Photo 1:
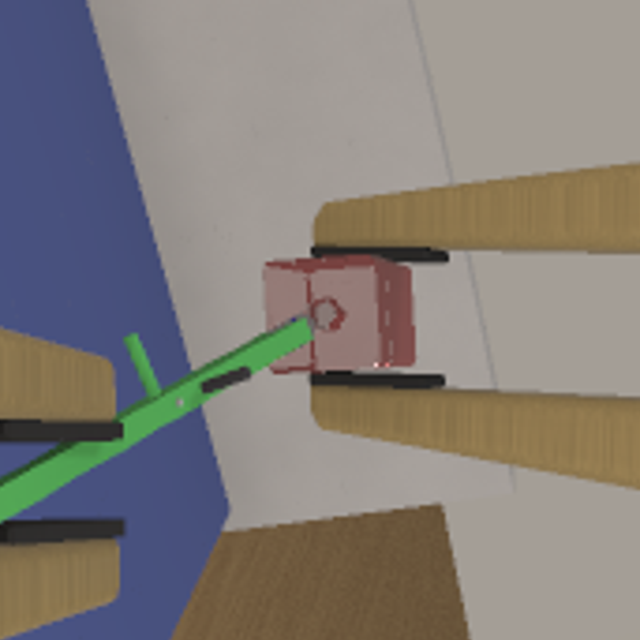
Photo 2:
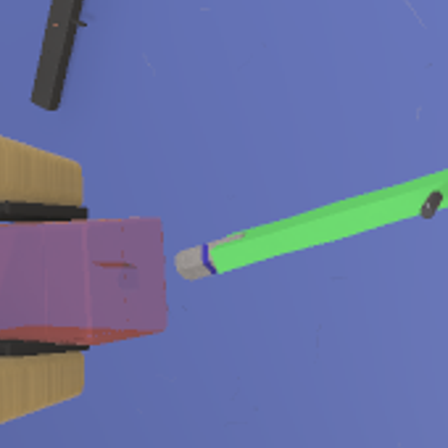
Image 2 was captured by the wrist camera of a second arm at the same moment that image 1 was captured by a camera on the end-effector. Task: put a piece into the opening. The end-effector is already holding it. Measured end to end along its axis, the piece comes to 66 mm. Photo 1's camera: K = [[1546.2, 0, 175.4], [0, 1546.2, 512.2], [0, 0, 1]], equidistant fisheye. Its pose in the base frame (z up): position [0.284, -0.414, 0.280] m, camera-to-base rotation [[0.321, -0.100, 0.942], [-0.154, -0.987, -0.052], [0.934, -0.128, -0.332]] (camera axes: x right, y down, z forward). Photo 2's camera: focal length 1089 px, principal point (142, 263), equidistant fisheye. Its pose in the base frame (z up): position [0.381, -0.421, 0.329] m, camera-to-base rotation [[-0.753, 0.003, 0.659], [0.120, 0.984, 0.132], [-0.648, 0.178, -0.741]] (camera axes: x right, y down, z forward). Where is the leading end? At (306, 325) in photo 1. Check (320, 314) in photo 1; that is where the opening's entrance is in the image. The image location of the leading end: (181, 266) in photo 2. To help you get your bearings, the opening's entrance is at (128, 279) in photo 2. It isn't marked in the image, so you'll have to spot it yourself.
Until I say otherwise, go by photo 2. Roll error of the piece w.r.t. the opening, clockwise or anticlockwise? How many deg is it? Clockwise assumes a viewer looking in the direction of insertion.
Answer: Hard to tell from this view: probably between 3° anticlockwise and 35° anticlockwise. I'd look again from closer, or from another side.

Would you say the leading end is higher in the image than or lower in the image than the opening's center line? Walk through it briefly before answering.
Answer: Leading end at (181, 266), opening at (128, 279)
Gap along the axis ≈ 7.9 mm
Pushed straight in, it lands at (125, 266)
Its miss has a component of 12.6 px toward the top of the picture
Scale that way ≈ 8.86 px/mm
Offset = 12.6 / 8.86 = 1.4 mm
=> Higher

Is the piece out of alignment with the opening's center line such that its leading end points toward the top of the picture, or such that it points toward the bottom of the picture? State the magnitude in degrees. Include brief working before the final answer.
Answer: Leading end at (181, 266)
30 mm back along its center line: (443, 188)
If it were straight, that would be at (434, 265)
The difference has a component of 78.4 px toward the top of the picture
At about 10.54 px/mm, that's 78.4 / 10.54 = 7.4 mm
Its tail end leans asin(7.4 / 30) = 14° that way, so its leading end points toward the bottom of the picture
=> 14° down

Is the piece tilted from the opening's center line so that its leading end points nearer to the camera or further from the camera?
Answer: Nearer

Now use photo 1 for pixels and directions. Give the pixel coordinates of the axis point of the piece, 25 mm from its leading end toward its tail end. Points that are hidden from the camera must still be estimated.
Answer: (204, 383)

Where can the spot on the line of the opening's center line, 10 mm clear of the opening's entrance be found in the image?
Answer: (298, 312)

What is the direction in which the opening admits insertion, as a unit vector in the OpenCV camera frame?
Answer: [0.33, -0.10, 0.94]

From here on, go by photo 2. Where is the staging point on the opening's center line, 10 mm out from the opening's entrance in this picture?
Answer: (199, 279)

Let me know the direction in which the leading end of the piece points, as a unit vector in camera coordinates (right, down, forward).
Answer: [-0.84, 0.25, 0.49]

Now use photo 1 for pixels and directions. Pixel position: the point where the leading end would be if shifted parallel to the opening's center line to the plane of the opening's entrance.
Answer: (323, 326)

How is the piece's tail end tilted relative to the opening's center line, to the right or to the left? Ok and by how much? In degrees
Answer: 10° left

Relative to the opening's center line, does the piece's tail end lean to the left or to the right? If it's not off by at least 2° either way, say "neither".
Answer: Left
